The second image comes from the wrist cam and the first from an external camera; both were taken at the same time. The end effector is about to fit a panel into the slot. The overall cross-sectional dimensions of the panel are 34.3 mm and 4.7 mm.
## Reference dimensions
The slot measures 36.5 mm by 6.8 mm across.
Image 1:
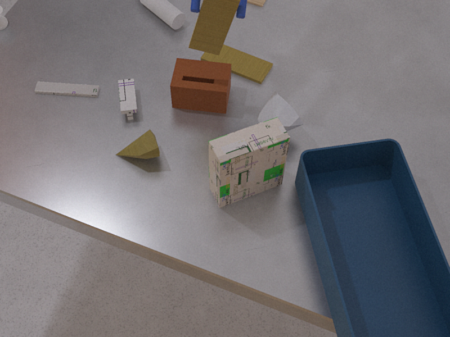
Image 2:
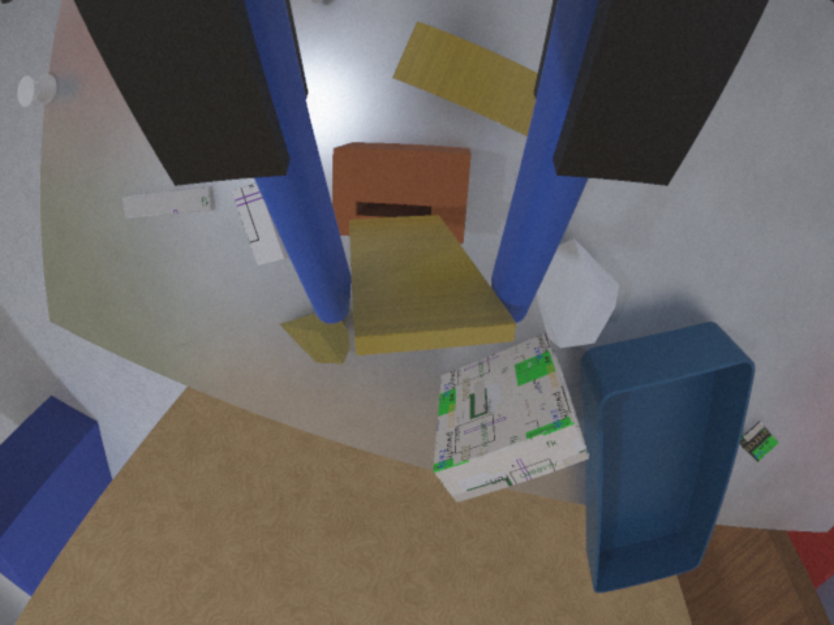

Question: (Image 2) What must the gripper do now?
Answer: Swing the panel's back end 14.2° left and 2.4° toward the top of the picture, pivoting on its tip. Twist it 3.1° clockwise, as seen from its back end. Shift the panel 7 mm left and 5 mm toward the bottom of the picture. Then slide it straight in.
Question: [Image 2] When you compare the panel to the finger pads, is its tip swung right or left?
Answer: Left
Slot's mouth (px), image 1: (198, 79)
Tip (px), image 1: (203, 50)
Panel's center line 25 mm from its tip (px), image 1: (209, 35)
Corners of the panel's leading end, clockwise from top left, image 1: (188, 44), (219, 52), (218, 55), (188, 48)
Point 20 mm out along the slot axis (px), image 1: (197, 67)
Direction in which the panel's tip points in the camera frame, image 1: [-0.25, 0.47, 0.85]
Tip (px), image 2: (394, 222)
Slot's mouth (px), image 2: (393, 210)
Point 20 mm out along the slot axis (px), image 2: (386, 221)
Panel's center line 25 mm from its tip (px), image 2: (402, 244)
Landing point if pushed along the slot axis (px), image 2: (407, 200)
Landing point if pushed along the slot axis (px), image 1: (204, 76)
